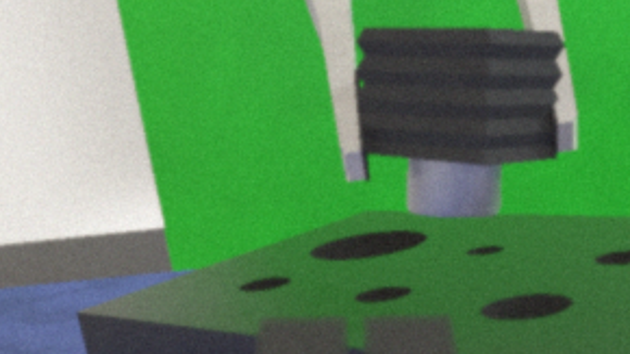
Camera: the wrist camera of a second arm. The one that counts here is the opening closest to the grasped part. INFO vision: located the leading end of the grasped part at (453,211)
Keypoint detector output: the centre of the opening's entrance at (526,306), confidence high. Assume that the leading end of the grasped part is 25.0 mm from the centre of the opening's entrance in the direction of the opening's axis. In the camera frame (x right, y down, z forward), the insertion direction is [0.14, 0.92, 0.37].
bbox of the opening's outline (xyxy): [480, 293, 572, 320]
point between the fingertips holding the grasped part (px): (460,151)
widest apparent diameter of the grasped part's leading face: 88 px
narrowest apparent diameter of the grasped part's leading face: 11 px
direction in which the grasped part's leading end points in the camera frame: [-0.02, 0.95, 0.32]
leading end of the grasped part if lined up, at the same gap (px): (517,206)
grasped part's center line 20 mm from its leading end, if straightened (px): (443,128)
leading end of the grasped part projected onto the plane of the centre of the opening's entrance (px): (464,309)
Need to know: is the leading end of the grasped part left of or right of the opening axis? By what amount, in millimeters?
left, 15.4 mm
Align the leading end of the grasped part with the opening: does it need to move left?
no
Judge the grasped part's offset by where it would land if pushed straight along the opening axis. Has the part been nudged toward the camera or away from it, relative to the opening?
Away from it
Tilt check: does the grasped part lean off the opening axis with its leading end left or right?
left
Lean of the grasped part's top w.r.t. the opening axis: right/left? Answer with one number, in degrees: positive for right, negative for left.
+8.9
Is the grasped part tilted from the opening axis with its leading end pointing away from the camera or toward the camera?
toward
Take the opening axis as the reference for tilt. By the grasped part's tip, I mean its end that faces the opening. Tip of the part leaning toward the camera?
Yes
